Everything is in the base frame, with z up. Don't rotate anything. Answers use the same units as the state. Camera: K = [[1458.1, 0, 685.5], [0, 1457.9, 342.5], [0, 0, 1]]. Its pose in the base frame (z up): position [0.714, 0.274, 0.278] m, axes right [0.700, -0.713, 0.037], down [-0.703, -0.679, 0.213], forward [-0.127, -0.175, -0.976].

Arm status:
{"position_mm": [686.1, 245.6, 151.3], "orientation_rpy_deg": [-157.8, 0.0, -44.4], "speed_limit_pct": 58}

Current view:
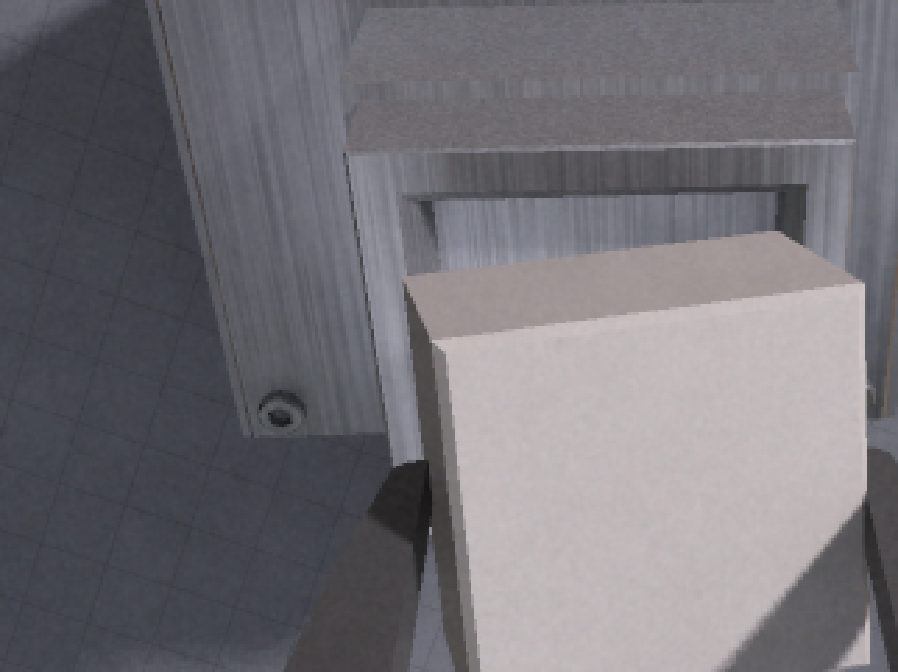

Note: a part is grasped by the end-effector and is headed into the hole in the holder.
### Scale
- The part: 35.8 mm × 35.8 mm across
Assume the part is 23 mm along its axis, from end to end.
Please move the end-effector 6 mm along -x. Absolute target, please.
[680.1, 245.6, 151.3]
